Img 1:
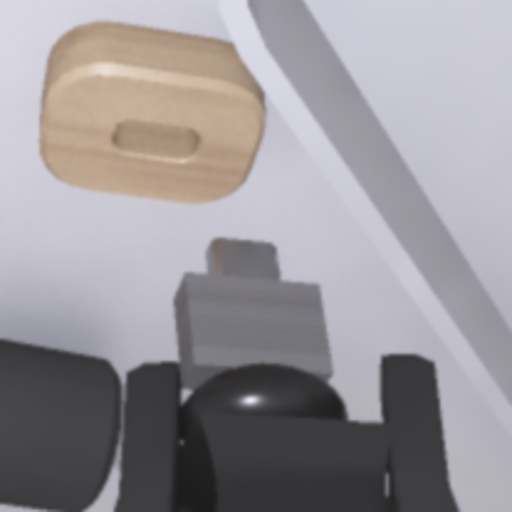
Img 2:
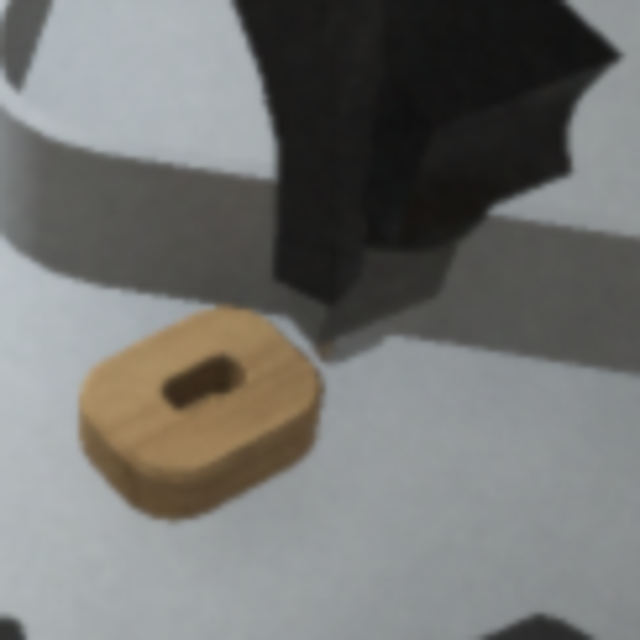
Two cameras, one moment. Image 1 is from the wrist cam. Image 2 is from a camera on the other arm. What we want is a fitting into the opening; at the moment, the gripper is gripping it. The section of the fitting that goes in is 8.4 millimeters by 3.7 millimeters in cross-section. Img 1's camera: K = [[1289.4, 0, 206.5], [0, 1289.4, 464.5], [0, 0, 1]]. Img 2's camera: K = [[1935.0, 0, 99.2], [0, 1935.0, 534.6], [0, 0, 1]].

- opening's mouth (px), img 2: [205, 382]
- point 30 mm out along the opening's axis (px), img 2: [226, 170]
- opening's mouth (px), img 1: [156, 142]
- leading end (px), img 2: [347, 343]
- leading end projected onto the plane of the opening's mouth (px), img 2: [340, 386]
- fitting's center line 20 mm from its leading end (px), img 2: [395, 204]
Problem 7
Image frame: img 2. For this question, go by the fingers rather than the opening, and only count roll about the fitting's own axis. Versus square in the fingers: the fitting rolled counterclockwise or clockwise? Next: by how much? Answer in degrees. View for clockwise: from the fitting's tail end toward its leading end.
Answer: 19° clockwise
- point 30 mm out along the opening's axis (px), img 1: [160, 355]
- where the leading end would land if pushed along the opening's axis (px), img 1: [238, 207]
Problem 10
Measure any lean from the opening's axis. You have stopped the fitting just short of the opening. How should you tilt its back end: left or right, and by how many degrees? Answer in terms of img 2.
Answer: Left, 6°
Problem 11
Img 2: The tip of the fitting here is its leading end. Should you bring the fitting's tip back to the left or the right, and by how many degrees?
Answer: The right, 6°
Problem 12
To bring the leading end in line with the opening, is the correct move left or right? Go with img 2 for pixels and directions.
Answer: left
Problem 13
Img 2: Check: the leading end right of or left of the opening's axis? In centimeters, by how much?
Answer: 1.4 cm right
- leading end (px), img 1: [240, 248]
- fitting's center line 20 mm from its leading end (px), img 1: [259, 396]
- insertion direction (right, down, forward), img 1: [-0.03, -0.85, 0.53]
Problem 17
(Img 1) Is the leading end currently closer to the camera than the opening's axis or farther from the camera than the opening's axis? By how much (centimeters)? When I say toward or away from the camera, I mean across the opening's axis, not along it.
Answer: 1.1 cm farther
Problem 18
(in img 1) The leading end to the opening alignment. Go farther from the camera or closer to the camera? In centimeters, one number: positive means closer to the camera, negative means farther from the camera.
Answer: 1.1
